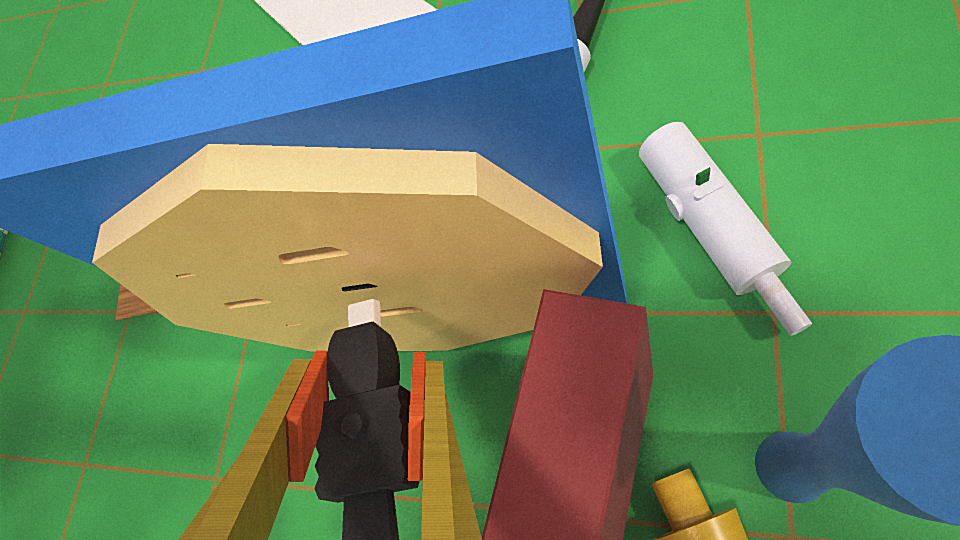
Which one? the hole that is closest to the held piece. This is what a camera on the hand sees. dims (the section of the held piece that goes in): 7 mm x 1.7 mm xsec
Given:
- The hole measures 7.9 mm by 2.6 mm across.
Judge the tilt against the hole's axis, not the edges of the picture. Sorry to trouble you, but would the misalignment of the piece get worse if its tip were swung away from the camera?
Yes
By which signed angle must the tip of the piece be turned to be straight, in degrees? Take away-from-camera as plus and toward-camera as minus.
-8.0°
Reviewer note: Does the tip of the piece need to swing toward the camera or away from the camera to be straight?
The tip needs to swing 8.0° toward the camera.
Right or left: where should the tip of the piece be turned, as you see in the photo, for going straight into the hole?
right
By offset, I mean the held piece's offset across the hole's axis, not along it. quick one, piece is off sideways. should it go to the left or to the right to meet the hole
to the left
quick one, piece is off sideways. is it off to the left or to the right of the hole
to the right
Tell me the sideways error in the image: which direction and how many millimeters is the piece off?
Right, 1.0 mm
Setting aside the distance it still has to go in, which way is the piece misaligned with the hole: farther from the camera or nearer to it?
Nearer
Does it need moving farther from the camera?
Yes.
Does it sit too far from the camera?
No.
